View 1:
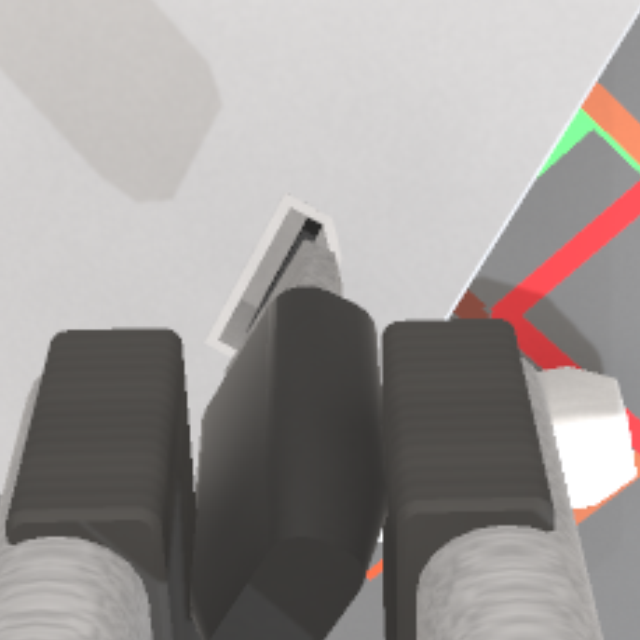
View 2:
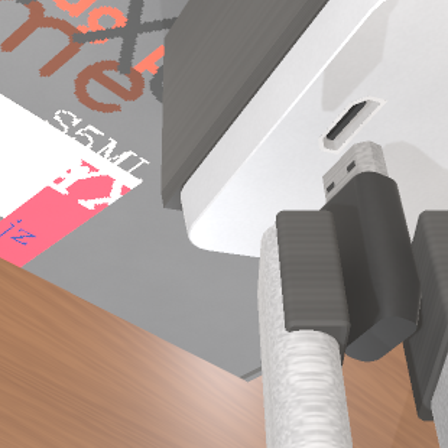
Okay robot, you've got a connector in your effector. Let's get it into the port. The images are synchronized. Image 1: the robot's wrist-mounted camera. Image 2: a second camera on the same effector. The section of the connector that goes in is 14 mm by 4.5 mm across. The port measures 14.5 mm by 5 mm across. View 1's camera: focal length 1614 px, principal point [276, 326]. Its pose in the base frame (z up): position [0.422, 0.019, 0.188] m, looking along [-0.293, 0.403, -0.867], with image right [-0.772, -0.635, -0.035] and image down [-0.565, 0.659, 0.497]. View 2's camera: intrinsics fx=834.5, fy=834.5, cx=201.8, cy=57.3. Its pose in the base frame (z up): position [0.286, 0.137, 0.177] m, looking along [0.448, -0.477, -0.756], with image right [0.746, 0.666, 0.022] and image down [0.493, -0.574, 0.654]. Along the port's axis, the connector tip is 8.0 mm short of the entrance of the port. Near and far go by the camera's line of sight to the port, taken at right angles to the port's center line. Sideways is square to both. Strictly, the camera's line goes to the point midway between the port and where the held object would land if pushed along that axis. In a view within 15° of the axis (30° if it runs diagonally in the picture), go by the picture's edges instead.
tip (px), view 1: [288, 315]
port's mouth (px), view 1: [279, 288]
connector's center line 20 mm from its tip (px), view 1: [286, 461]
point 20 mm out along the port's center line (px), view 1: [228, 394]
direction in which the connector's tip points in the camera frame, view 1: [0.01, -0.52, 0.85]
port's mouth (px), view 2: [348, 124]
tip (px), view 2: [347, 163]
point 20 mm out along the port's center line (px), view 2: [382, 212]
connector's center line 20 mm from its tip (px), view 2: [364, 252]
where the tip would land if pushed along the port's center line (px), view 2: [335, 130]
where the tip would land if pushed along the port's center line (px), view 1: [305, 277]
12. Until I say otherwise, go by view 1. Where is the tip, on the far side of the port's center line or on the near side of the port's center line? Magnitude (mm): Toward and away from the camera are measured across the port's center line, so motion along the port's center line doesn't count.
2.1 mm to the near side
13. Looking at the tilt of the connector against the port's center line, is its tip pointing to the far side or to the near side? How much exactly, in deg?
2° to the near side
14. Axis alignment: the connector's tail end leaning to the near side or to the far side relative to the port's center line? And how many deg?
2° to the far side
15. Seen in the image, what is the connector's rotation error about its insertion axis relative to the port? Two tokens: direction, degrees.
clockwise 2
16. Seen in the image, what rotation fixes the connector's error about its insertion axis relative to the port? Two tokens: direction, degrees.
anticlockwise 2
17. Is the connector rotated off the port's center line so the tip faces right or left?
left
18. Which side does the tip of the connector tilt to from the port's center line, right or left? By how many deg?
12° left
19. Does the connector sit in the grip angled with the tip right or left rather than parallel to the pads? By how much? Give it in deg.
0°
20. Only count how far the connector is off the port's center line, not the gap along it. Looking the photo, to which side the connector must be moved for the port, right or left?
Left
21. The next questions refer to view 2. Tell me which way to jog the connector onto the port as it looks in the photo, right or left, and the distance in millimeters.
Right, 2.6 millimeters
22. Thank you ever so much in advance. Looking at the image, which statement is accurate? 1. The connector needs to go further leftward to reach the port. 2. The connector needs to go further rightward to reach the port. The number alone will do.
2
